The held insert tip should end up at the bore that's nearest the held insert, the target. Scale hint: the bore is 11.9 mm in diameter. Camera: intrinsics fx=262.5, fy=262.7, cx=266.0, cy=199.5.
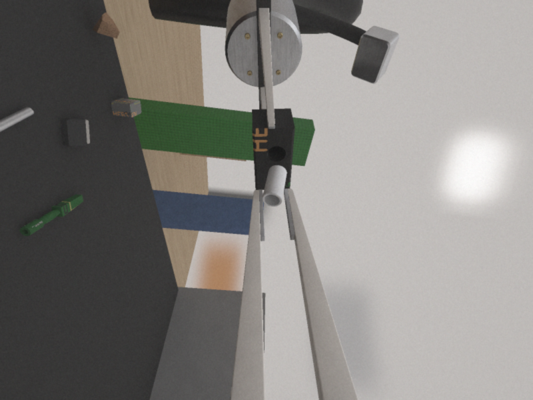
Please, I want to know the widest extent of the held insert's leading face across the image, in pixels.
18 px
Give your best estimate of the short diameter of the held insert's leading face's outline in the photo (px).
14 px
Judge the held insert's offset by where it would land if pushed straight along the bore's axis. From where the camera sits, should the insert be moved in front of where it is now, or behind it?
in front
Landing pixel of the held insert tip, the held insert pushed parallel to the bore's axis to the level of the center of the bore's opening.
(276, 161)
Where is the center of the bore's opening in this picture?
(276, 154)
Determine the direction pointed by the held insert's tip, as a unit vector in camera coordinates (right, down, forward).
[0.16, -0.72, 0.68]
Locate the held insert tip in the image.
(277, 172)
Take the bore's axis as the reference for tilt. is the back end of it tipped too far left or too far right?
left
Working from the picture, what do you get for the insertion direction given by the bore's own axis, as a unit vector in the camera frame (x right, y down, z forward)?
[-0.04, -0.72, 0.69]
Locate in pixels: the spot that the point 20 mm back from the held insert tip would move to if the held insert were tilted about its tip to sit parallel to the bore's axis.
(280, 195)
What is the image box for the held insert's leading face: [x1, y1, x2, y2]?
[268, 165, 286, 179]
